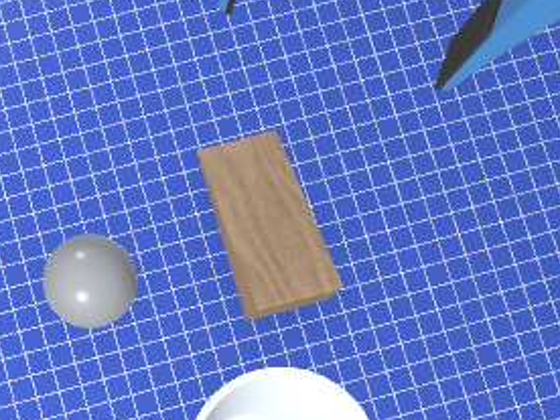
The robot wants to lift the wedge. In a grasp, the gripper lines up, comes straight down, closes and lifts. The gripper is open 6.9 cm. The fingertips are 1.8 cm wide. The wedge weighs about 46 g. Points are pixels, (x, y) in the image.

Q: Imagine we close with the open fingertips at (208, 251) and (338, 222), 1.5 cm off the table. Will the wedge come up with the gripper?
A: Yes.
